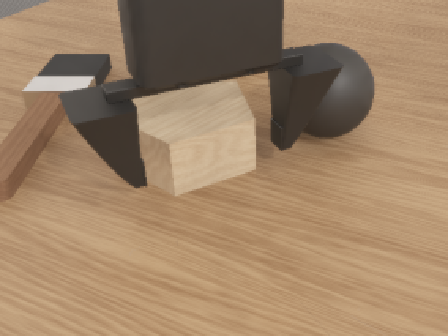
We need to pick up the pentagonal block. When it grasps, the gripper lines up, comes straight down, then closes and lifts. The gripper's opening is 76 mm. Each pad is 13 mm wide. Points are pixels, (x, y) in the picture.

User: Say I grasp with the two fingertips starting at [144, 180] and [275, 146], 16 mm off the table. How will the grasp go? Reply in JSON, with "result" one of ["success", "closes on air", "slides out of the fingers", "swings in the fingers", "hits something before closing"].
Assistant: {"result": "success"}
